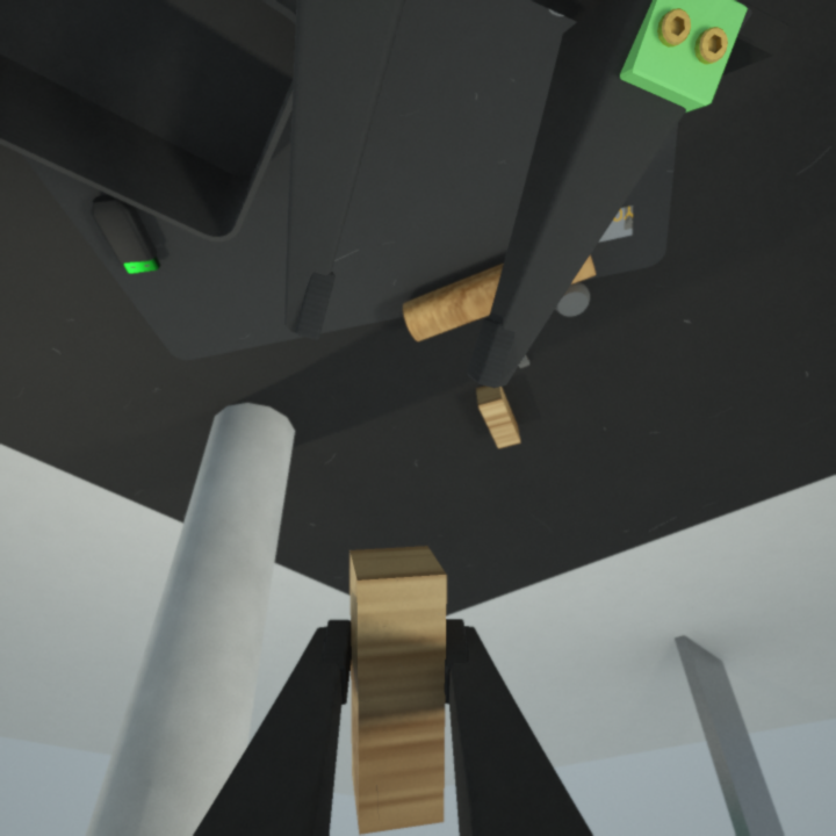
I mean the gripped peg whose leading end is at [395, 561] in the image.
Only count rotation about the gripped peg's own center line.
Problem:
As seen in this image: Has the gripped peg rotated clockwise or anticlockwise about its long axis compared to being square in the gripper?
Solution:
Anticlockwise
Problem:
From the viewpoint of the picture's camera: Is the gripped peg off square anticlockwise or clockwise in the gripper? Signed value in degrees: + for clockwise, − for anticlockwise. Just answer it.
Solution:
-9.6
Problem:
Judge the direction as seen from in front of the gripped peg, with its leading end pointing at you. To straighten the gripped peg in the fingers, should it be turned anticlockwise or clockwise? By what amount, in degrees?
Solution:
9.6° clockwise
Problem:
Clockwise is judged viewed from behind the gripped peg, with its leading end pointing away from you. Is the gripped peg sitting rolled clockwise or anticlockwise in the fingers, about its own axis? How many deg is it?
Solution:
9.6° clockwise
